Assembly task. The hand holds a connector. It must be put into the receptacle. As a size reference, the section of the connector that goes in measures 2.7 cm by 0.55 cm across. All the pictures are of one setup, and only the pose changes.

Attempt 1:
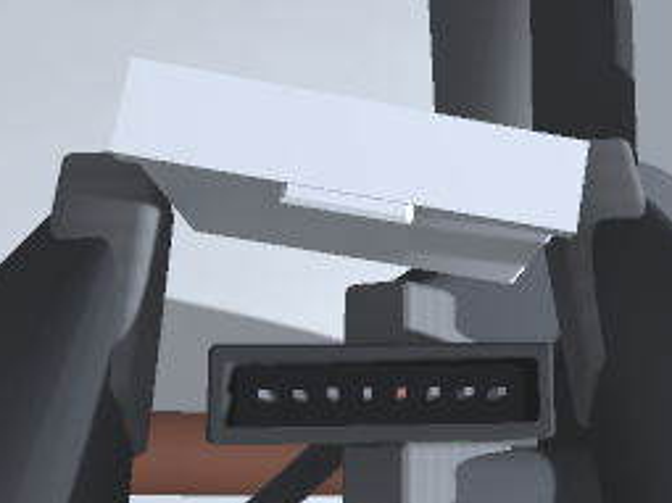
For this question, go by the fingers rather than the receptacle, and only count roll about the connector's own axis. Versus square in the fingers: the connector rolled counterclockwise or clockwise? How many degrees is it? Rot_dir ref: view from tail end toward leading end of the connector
12° clockwise
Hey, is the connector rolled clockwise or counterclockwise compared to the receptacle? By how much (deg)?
9° clockwise
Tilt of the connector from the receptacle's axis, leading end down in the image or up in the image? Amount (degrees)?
0°
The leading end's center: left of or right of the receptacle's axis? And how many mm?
2.5 mm left
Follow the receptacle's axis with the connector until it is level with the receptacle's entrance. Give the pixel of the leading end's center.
(360, 239)
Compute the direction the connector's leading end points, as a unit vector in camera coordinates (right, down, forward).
[-0.15, 0.18, 0.97]

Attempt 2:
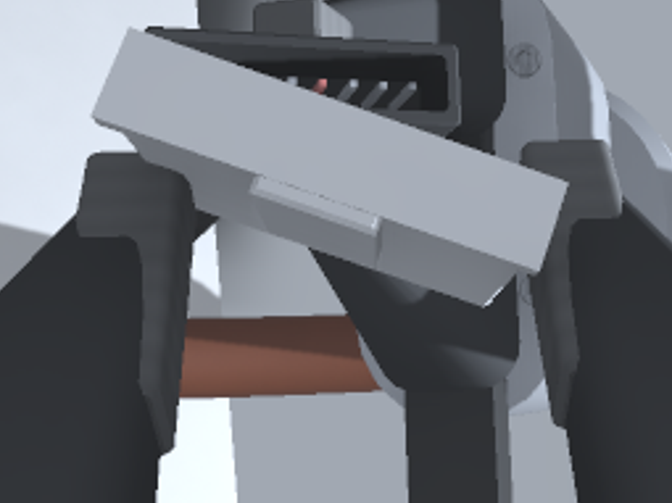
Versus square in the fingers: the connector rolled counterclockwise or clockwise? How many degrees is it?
22° clockwise
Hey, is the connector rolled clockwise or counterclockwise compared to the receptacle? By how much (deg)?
22° clockwise
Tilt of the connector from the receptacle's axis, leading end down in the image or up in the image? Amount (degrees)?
1° down
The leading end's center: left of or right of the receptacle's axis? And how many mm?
1.2 mm right
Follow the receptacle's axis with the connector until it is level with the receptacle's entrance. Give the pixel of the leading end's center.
(318, 245)
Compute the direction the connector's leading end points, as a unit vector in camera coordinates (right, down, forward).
[-0.15, 0.17, 0.97]
